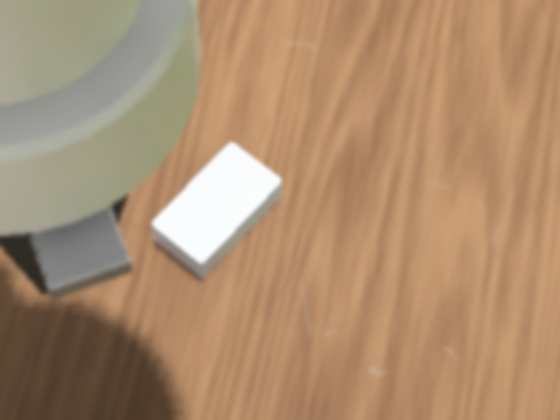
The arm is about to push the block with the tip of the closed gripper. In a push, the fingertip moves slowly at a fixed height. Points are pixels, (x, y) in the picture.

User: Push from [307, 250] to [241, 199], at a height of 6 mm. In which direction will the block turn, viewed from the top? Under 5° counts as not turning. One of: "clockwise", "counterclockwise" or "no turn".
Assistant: counterclockwise

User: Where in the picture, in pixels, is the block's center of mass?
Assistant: [217, 210]

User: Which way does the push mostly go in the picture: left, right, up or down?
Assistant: left
